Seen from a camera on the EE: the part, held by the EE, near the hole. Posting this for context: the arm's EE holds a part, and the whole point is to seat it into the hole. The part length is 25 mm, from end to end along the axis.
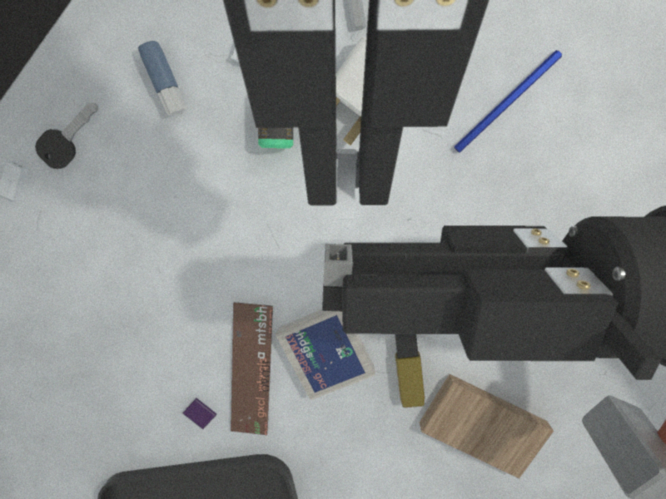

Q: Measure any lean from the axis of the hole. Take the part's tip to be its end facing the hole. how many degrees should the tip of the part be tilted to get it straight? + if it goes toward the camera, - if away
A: -8.6°
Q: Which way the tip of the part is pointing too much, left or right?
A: It points too much to the right.
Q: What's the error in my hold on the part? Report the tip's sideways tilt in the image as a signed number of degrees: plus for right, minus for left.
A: 2.6°
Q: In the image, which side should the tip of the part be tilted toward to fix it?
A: Left
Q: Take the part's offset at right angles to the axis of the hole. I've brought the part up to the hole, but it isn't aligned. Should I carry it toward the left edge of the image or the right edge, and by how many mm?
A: The left edge, 2 mm
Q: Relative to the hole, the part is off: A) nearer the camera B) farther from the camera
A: B
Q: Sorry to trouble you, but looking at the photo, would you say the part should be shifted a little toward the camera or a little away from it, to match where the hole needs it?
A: toward
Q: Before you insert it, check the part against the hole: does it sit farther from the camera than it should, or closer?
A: Farther
